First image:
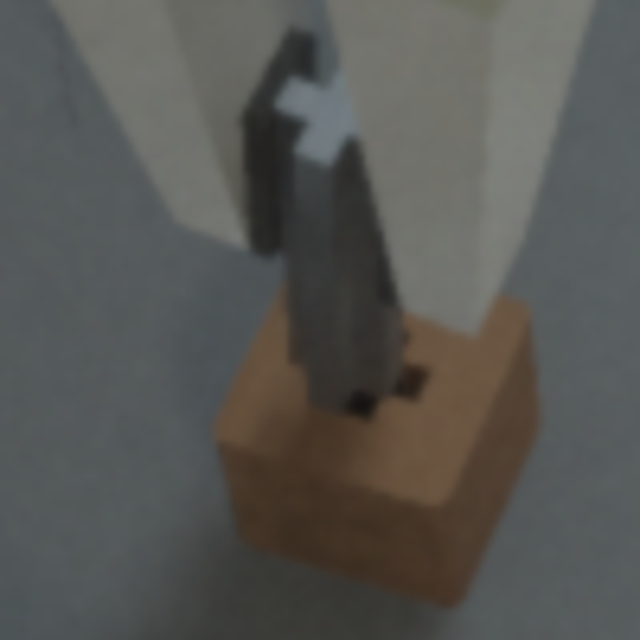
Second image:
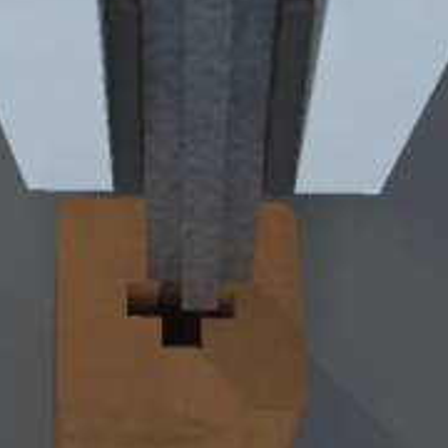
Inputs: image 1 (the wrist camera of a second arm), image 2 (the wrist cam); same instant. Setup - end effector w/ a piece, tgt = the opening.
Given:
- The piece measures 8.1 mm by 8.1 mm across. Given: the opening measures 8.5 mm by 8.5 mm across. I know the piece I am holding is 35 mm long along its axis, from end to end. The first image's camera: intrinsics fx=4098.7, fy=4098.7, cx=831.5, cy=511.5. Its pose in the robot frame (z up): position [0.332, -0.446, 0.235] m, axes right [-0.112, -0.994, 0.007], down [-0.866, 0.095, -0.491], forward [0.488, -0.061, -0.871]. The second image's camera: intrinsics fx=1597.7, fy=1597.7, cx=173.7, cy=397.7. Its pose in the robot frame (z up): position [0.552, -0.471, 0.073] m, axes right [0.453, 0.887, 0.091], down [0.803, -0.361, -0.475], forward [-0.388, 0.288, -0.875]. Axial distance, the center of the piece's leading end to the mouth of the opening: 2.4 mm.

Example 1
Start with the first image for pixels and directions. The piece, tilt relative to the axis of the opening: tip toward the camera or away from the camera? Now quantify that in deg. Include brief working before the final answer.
If it were straight, the piece would be seen about 32° from end-on
It's seen about 29° from end-on
Its rear end leans 32 - 29 = 3° toward the camera, so its tip points away from the camera
So: away, 3°
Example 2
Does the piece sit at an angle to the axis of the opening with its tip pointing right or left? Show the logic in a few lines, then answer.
Tip at [345, 367]
30 mm back along its center line: [338, 154]
If it were straight, that would be at [304, 141]
The difference has a component of 31.8 px right
At about 14.51 px/mm, that's 31.8 / 14.51 = 2.2 mm
Its rear end leans asin(2.2 / 30) = 4° that way, so its tip points left
So: left
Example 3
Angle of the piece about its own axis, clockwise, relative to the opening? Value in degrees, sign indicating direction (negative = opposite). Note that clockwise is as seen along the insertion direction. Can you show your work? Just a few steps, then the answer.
Across its tip, its midline runs from [296, 348] to [395, 386]
Matched to the opening, that would run from [296, 350] to [395, 385]
So it's rolled about 2° clockwise
So: 2
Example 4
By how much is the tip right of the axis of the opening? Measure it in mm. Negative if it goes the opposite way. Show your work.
Tip at [345, 367], opening at [373, 370]
Gap along the axis ≈ 2.4 mm
Pushed straight in, it lands at [348, 384]
Its miss has a component of 26.1 px left
Scale that way ≈ 13.18 px/mm
Offset = 26.1 / 13.18 = 2.0 mm
So: -2.0
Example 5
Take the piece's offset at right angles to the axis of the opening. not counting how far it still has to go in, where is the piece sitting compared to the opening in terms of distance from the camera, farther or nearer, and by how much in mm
nearer, 0.8 mm
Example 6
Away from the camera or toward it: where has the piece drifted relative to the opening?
Toward it
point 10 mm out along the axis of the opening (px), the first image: [360, 300]
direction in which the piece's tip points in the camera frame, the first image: [-0.09, 0.46, 0.88]
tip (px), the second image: [199, 265]
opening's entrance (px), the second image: [180, 300]
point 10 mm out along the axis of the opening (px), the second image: [193, 228]
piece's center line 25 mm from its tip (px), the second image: [206, 49]
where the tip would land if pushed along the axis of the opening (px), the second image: [196, 282]
